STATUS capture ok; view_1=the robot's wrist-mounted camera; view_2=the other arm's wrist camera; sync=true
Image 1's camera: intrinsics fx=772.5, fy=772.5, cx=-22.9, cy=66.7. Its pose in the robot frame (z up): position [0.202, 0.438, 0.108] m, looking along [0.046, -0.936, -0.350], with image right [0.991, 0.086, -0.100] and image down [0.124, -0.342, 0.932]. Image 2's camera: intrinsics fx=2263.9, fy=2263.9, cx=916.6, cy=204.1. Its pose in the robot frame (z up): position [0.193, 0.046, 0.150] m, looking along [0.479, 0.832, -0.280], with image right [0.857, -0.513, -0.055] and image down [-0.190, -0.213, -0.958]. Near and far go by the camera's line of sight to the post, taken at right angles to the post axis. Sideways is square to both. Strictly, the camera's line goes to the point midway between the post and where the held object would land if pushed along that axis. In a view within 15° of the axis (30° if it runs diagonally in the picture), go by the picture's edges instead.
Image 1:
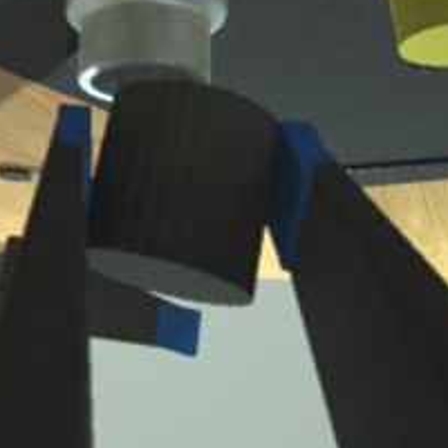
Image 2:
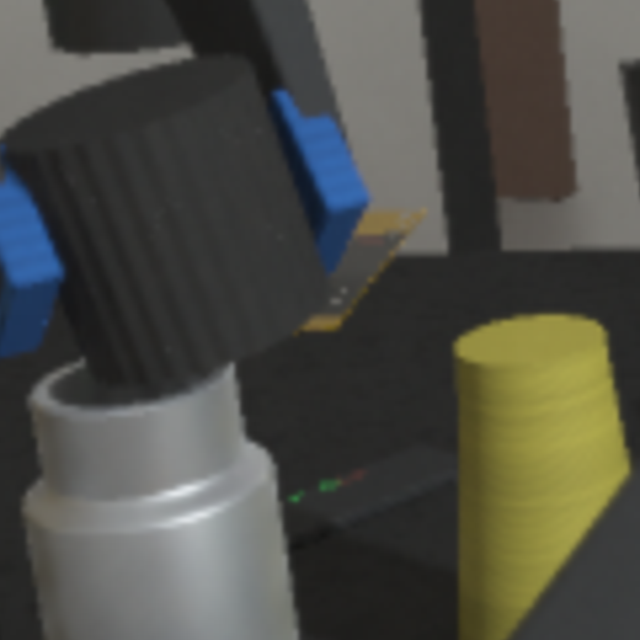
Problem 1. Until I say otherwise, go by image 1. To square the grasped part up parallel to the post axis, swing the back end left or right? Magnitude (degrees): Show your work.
Leading end at [193, 116]
20 mm back along its center line: [171, 224]
If it were straight, that would be at [193, 229]
The difference has a component of 22.2 px left
At about 6.16 px/mm, that's 22.2 / 6.16 = 3.6 mm
Its back end leans asin(3.6 / 20) = 10° that way, so its leading end points right
So: right, 10°

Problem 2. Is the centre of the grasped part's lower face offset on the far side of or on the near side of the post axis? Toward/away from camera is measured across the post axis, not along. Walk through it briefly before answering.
Image 1: leading end at [193, 116], post at [142, 84]
Image 2: leading end at [212, 328], post at [132, 378]
Let g be the gap along the axis, d the offset away from image 1's camera, and s the offset to the right in image 1
s ≈ 8.9 mm
In image 1 it looks 5.4 mm out along the axis: 0.94 g + 0.34 d - 0.01 s = 5.4
In image 2 it looks 4.2 mm out along the axis: 0.95 g - 0.28 d + 0.14 s = 4.2
Solving: g = 4.3 mm, d = 4.2 mm
So: far side

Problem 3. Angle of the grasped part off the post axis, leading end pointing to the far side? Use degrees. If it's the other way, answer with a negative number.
4
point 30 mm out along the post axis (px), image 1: [138, 256]
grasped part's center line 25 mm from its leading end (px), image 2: [138, 136]
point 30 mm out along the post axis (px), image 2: [92, 132]
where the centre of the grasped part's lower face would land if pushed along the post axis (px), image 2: [217, 362]
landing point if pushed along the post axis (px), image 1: [193, 93]

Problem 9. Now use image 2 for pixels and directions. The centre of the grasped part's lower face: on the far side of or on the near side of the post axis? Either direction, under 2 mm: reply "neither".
neither
